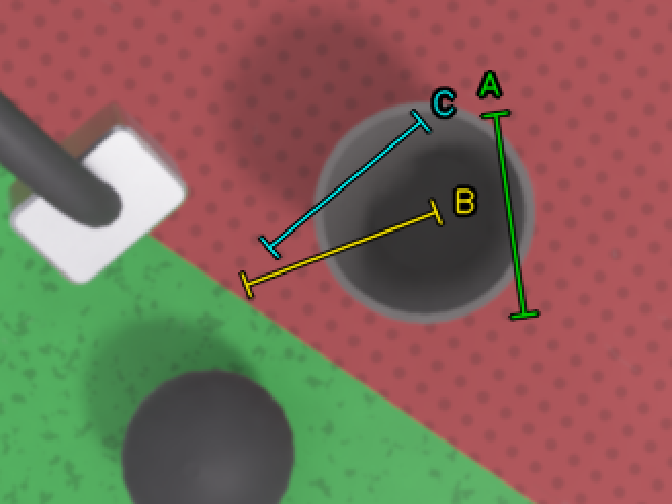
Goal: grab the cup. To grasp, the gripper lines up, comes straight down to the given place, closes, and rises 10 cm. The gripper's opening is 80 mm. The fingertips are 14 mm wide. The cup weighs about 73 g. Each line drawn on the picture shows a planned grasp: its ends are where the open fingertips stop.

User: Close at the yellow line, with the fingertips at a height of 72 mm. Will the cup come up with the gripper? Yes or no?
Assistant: Yes
